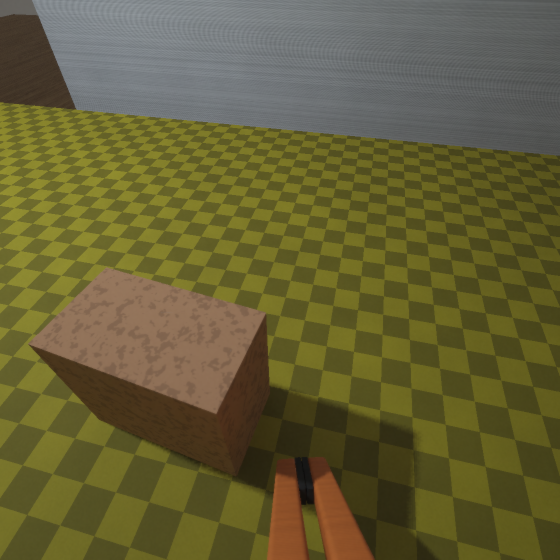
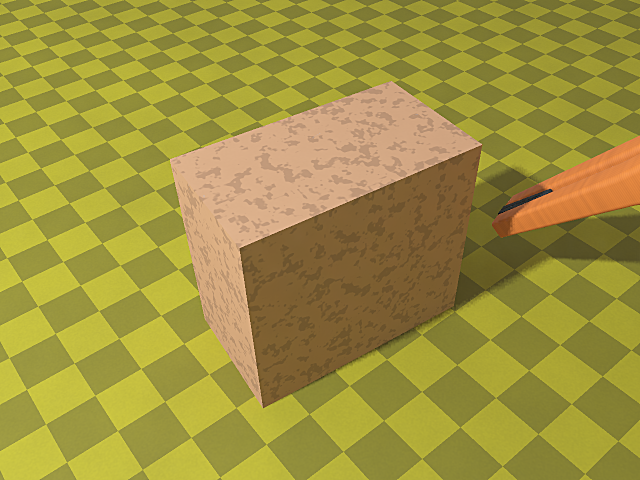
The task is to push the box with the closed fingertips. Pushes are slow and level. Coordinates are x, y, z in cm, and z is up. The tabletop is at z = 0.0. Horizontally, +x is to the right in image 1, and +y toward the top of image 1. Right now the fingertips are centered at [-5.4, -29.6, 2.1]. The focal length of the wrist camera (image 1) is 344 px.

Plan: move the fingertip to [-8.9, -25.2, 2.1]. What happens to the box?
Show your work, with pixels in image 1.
The push goes from [301, 464] to [224, 362].
In image 1, it goes mostly up.
The center of mass is at [172, 373]. Projected to the push's height, it's at [177, 385].
The push's line passes right of the center of mass.
Pushing up, right of the center of mass, turns it counterclockwise.
Answer: It slides, and turns counterclockwise by about 20° (seen from above).

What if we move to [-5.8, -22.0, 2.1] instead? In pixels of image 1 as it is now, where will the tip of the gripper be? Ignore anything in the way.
[288, 309]
